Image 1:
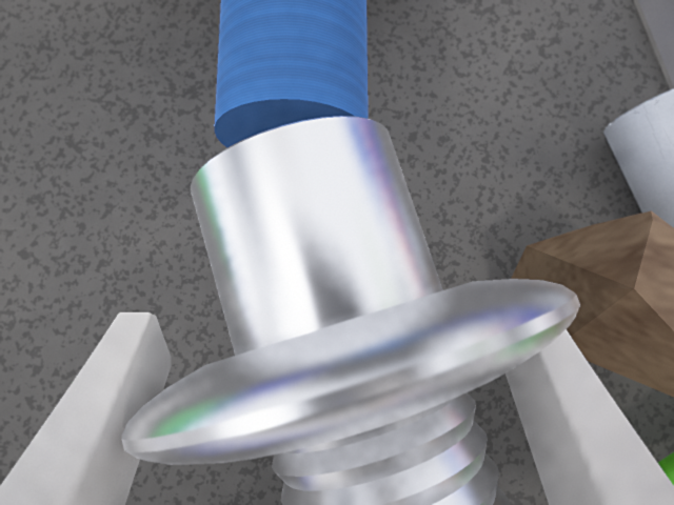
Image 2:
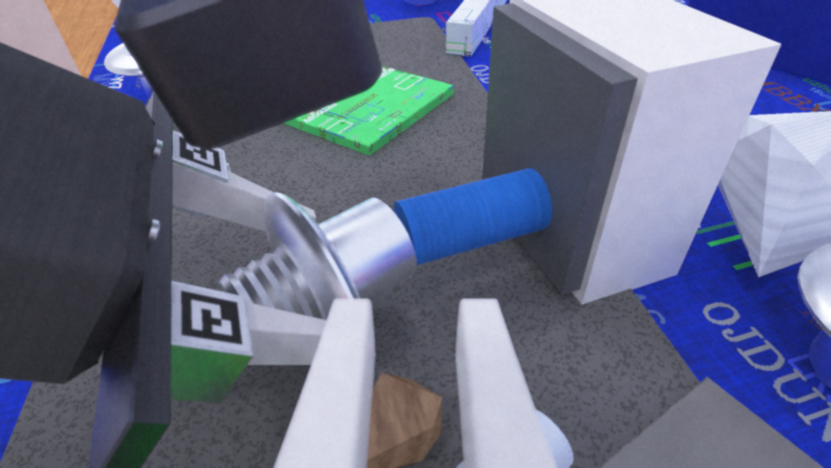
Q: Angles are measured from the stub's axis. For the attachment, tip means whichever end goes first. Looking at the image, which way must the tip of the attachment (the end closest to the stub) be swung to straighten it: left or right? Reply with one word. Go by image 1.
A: right

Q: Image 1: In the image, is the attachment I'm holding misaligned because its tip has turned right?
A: No
